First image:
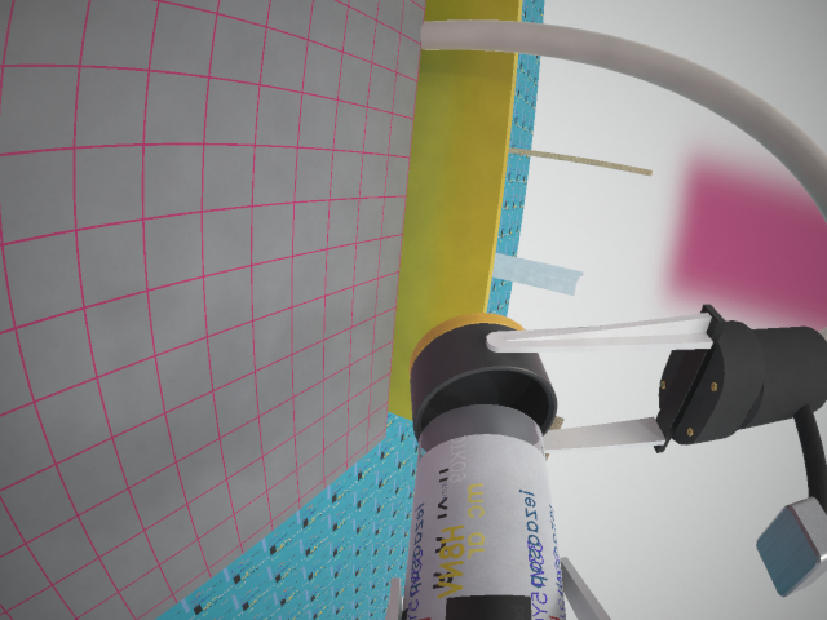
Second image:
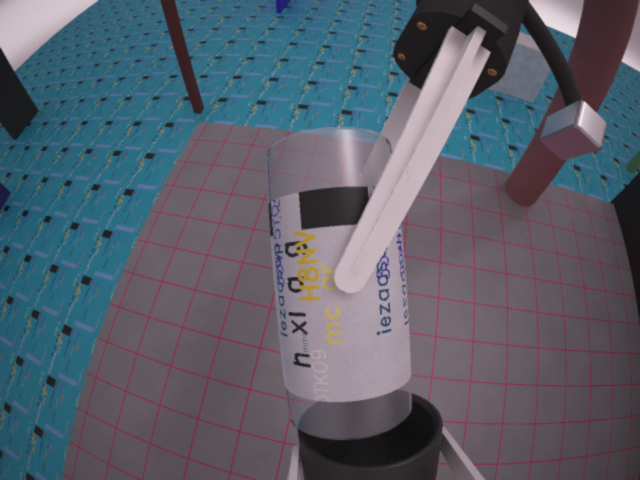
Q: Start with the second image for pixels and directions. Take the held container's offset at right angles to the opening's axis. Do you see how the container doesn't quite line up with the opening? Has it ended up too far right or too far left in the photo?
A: It's ended up too far left.

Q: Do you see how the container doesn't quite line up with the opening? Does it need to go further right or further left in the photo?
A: It needs to go further right.

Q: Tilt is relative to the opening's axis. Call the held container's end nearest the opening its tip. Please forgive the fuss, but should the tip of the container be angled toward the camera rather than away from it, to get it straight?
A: No

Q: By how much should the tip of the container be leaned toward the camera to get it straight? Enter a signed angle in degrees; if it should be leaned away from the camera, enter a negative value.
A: -8°

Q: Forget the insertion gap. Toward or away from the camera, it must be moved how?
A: Toward the camera

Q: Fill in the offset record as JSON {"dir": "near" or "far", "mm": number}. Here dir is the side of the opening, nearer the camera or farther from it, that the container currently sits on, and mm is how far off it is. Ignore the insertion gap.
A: {"dir": "far", "mm": 2.0}

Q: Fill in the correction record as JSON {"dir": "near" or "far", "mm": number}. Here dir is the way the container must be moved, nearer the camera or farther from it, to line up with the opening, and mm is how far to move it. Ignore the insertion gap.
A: {"dir": "near", "mm": 2.0}
